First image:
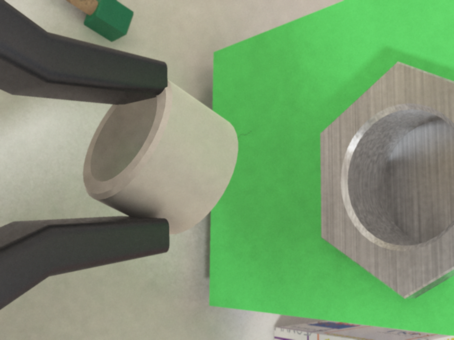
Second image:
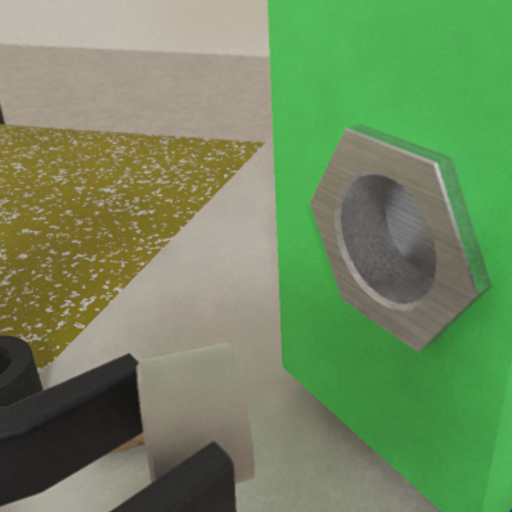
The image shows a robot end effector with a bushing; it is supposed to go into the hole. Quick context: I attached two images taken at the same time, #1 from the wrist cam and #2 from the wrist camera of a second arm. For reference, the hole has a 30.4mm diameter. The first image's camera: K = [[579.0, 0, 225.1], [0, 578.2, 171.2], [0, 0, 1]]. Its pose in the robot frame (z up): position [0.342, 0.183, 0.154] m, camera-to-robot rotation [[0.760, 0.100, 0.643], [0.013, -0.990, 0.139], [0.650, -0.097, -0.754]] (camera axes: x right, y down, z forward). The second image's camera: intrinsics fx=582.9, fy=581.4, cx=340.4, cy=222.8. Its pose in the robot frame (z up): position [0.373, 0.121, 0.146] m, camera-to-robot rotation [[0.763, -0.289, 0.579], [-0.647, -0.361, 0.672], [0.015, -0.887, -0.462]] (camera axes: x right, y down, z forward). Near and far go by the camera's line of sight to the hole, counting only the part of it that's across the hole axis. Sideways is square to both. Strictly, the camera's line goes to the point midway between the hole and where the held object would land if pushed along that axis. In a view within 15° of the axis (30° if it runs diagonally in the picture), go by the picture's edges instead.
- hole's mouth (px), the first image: [400, 176]
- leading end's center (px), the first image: [191, 174]
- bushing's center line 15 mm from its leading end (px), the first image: [134, 141]
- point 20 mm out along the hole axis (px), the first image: [343, 166]
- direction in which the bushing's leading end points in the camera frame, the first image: [0.70, 0.44, 0.56]
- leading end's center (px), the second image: [239, 409]
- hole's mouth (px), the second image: [381, 241]
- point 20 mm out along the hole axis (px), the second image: [309, 272]
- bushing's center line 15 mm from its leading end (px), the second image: [162, 427]
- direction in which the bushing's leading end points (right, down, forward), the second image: [0.94, -0.14, 0.32]
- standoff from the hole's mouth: 0.0390 m
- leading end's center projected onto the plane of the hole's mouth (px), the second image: [379, 332]
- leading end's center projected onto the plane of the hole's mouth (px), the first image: [314, 189]

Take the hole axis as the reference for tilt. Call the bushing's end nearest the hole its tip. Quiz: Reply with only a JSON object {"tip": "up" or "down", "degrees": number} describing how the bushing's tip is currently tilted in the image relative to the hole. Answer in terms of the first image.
{"tip": "down", "degrees": 19.9}

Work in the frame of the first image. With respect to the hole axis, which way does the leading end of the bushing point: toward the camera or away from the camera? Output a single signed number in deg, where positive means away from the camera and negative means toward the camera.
-3.4

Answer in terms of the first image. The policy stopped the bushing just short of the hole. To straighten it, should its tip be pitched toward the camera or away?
Its tip should be pitched away from the camera.

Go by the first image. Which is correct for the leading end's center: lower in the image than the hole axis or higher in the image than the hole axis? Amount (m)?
lower, 0.0058 m

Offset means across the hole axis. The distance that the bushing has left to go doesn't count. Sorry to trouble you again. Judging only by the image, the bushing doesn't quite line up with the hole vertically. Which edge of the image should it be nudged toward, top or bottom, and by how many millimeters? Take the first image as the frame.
Top, 5.8 mm

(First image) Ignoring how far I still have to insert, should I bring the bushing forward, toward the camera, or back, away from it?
I should bring it forward.
